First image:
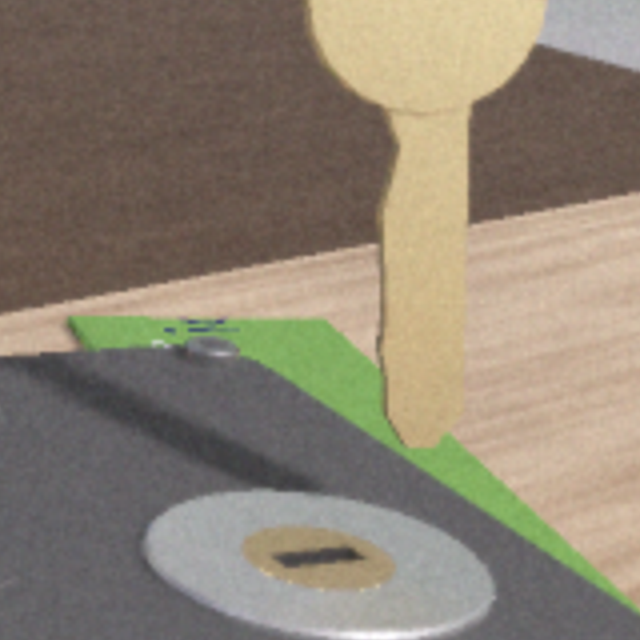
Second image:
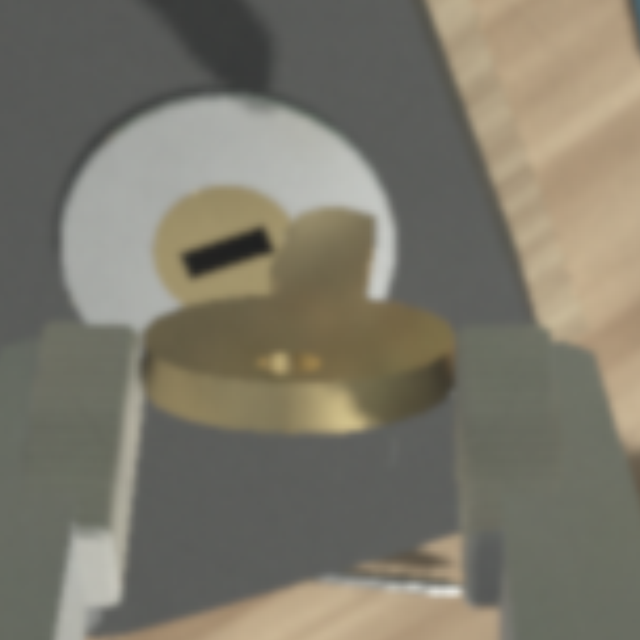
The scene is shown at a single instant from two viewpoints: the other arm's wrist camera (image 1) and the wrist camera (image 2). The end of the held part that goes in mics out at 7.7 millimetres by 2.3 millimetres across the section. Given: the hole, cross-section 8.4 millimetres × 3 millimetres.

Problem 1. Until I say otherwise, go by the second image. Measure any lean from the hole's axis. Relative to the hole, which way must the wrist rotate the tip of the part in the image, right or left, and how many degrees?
Left, 5 degrees

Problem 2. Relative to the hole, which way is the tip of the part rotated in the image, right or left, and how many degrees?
Right, 5 degrees

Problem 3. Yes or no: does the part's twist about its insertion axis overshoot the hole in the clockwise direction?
Yes

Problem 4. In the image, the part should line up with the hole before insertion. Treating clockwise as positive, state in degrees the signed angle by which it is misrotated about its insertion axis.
+20°

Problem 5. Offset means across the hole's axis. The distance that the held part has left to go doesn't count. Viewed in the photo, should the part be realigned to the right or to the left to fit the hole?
Left

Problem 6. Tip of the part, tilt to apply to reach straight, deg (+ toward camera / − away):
12°

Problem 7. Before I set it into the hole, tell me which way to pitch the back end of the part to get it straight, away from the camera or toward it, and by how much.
Away from the camera by 12°

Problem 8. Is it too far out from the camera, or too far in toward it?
Too far in toward the camera, 7 mm.

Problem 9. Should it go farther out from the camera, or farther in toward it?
Farther out from the camera, 7 mm.
